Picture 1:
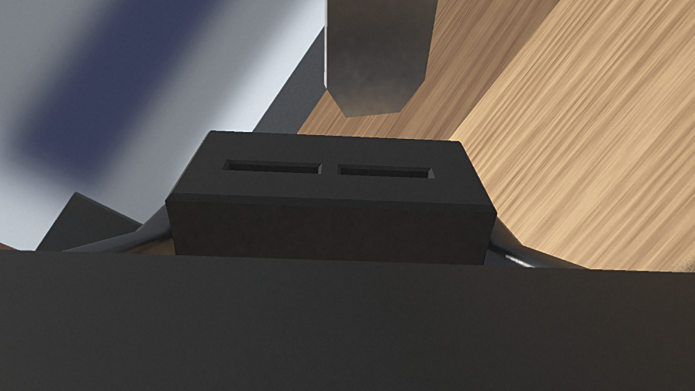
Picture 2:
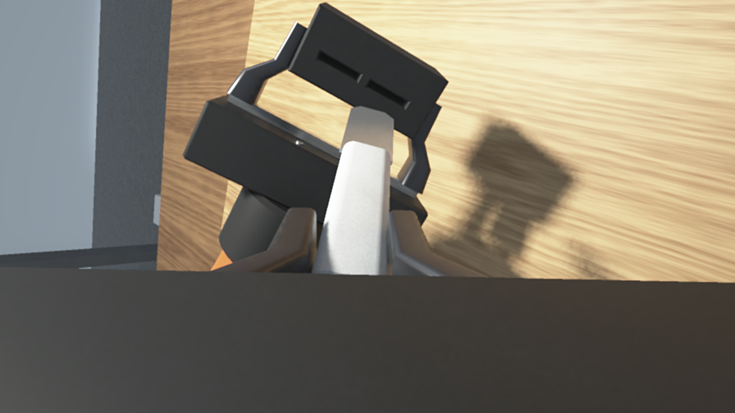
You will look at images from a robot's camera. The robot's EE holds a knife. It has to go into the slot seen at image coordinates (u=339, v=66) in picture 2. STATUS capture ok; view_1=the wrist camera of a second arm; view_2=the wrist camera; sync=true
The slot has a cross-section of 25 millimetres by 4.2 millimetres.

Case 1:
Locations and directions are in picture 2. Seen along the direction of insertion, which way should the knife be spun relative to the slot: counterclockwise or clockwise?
It should be spun clockwise.

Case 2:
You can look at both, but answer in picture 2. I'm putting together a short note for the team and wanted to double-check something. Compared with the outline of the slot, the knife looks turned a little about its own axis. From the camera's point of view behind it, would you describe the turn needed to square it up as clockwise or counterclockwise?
Clockwise

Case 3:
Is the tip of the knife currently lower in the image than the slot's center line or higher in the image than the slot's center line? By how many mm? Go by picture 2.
Lower, 19.5 mm

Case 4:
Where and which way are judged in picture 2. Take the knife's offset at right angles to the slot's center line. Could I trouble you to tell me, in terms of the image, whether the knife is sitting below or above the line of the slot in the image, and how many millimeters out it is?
Below, 19.5 mm

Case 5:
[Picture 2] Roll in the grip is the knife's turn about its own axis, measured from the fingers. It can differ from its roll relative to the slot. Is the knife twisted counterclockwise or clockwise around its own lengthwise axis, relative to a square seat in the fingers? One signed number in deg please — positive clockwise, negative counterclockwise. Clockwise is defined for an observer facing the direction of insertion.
12

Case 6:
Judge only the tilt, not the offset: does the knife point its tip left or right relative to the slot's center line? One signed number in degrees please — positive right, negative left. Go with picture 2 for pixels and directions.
4

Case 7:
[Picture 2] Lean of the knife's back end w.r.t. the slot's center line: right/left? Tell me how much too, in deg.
Left, 4 degrees

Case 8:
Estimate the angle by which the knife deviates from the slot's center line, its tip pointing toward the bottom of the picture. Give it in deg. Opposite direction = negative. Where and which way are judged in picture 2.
-6

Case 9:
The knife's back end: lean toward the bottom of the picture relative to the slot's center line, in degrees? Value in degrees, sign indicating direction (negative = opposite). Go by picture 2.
6

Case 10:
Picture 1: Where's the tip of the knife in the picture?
[372, 114]

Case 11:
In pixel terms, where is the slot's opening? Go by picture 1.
[272, 166]

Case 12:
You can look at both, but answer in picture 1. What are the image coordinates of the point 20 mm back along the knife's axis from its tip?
[380, 27]

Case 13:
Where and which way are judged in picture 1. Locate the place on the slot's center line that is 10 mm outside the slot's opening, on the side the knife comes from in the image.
[271, 133]

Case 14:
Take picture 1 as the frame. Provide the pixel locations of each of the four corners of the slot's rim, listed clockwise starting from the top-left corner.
[228, 161], [318, 164], [318, 172], [225, 168]

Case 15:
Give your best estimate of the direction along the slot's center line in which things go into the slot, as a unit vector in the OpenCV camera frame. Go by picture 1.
[-0.05, 0.83, 0.55]

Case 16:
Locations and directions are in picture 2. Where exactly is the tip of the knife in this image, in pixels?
[372, 110]

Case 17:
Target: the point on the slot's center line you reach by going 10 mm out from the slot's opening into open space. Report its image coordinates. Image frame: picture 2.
[338, 69]

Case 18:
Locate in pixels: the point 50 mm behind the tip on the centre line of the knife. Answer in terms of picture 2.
[367, 148]

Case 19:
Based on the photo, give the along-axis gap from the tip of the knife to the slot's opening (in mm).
19.9 mm

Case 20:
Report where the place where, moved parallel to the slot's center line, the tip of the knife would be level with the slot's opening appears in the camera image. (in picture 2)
[372, 102]

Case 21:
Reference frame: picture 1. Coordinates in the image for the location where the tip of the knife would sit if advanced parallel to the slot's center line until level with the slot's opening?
[366, 185]
